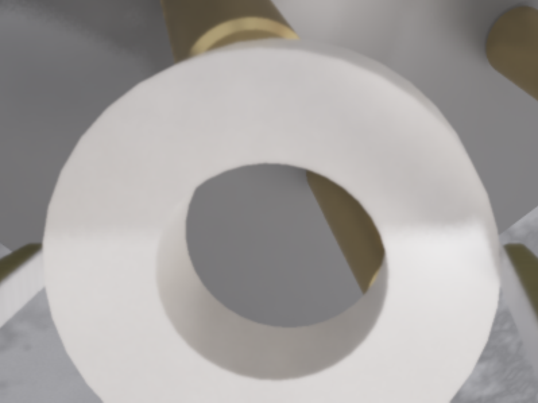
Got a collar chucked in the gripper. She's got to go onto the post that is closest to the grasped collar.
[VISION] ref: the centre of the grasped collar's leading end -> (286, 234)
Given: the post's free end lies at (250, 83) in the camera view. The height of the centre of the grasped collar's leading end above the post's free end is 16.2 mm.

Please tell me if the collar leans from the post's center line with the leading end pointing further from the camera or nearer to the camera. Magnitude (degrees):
further, 22 degrees

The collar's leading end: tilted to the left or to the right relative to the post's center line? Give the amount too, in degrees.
right, 16 degrees

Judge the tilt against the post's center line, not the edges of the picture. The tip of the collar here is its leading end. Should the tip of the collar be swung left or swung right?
It should be swung left.

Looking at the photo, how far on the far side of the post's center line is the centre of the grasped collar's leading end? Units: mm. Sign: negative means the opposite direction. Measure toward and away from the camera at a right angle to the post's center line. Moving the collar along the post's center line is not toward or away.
21

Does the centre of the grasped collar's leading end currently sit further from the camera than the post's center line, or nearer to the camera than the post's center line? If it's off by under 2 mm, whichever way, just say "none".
further

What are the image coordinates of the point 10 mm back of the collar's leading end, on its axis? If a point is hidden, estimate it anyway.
(276, 262)

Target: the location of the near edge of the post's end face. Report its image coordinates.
(230, 33)

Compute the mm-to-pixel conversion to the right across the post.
5.8

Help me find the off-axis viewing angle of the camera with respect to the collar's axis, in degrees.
25 degrees

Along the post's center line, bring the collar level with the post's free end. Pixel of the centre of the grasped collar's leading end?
(265, 182)

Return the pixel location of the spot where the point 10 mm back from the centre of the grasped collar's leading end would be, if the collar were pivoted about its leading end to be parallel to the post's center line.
(302, 275)

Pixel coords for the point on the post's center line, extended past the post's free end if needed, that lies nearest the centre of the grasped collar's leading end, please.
(271, 127)
